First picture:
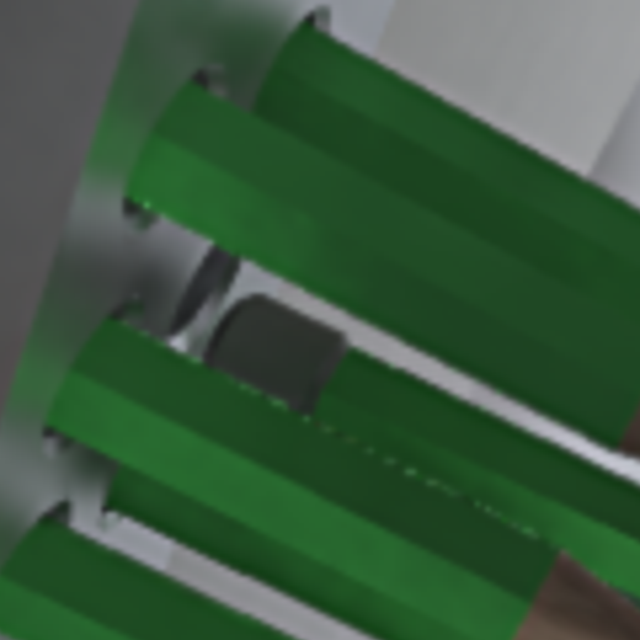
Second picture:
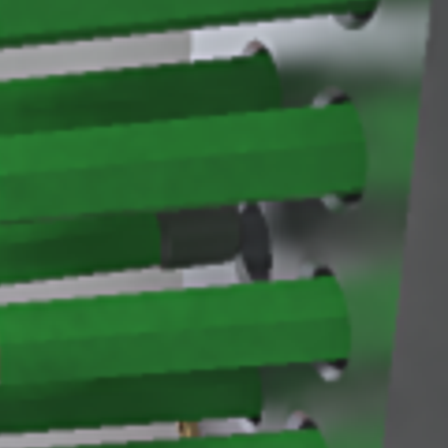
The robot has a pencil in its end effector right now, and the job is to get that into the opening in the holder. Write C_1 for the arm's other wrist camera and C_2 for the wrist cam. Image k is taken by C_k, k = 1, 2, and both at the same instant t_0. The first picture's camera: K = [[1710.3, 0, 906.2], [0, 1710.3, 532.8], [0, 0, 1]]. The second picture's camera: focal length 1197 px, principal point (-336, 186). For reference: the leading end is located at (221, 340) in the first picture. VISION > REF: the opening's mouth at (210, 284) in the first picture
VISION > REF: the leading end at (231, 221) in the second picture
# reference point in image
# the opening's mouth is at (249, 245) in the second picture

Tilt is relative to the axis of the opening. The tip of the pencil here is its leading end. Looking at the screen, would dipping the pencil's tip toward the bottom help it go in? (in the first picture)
No
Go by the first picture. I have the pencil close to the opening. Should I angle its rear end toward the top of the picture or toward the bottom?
Bottom
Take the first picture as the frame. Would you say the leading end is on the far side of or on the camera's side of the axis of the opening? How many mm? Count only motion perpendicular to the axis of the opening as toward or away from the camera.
1.2 mm to the far side
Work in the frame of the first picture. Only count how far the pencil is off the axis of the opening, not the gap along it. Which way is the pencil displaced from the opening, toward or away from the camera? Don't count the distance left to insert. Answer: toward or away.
away
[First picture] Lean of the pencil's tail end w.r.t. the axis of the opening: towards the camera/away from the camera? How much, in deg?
1.0° towards
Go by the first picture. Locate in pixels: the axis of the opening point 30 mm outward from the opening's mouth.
(566, 470)
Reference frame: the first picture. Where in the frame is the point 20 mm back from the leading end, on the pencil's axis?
(462, 455)
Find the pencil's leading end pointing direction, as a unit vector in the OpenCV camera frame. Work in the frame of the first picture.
[-0.89, -0.43, -0.16]
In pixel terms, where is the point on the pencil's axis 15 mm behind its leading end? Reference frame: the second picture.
(94, 237)
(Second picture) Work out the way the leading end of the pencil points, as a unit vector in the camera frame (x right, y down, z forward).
[0.99, -0.13, -0.11]
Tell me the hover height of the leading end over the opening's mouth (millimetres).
2.4
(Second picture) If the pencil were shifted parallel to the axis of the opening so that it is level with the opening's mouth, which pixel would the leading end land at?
(253, 219)
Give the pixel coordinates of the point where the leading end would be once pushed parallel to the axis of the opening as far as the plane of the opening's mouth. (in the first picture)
(192, 325)
